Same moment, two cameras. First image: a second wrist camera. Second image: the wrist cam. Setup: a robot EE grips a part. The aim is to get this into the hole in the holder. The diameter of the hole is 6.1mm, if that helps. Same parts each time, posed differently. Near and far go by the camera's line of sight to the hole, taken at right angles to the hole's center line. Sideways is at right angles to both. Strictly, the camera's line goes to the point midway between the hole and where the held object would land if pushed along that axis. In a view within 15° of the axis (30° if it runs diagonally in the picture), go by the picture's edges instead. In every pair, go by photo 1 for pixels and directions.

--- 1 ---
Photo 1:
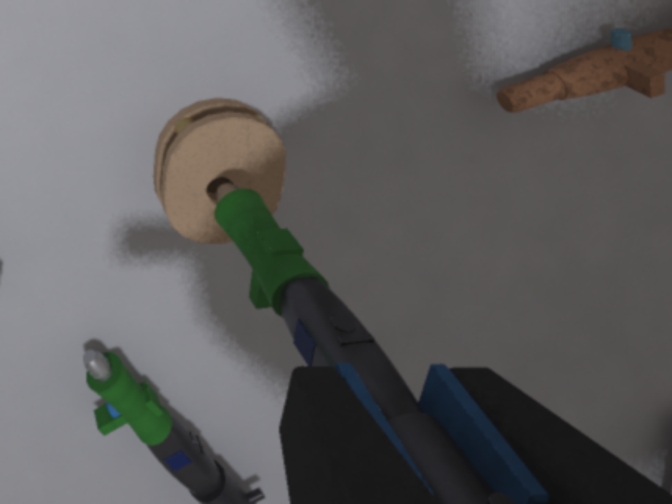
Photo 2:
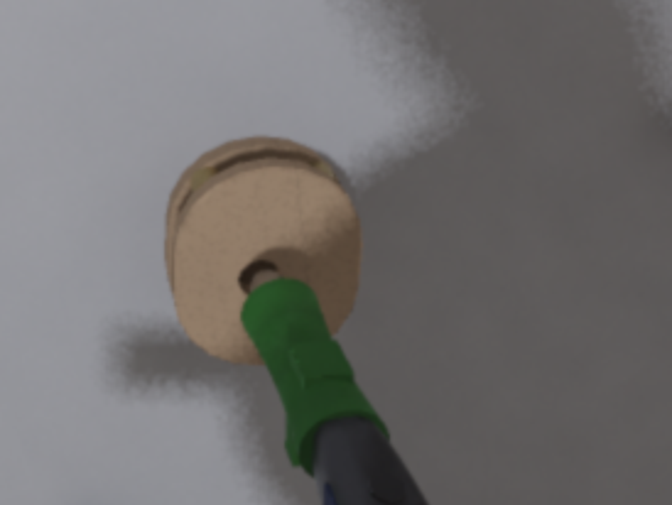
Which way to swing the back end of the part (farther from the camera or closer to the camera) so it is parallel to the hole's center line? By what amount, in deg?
Closer, 3°
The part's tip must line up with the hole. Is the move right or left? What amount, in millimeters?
Left, 0.8 mm
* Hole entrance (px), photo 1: (219, 188)
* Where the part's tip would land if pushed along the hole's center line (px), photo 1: (221, 183)

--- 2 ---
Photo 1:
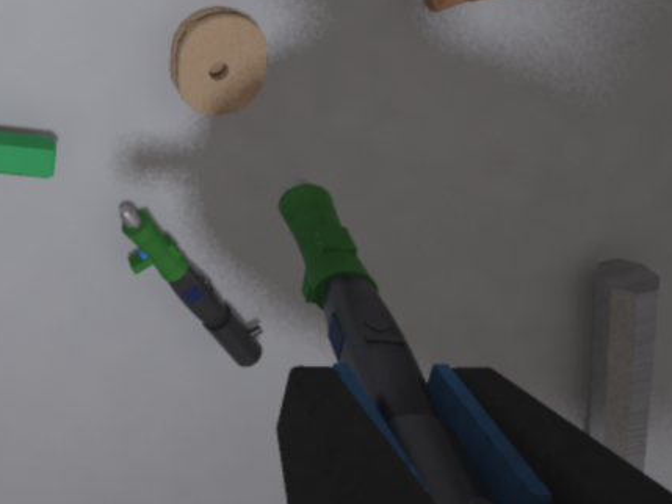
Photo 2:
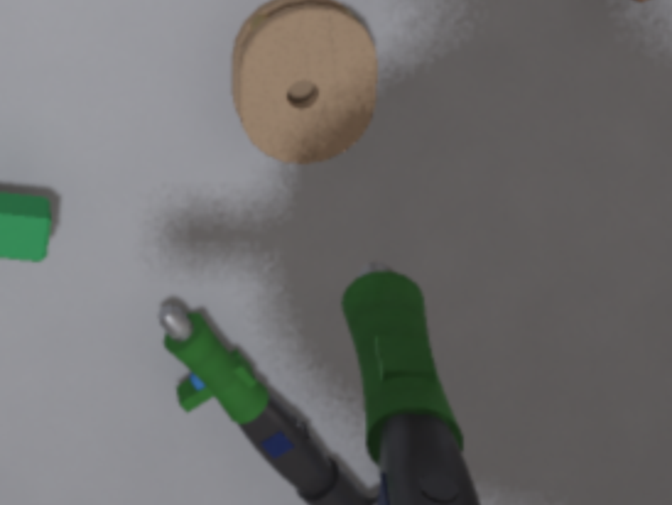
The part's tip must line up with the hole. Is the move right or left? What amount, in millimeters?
Right, 2.3 mm
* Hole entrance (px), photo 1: (218, 71)
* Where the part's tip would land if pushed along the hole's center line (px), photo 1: (202, 63)
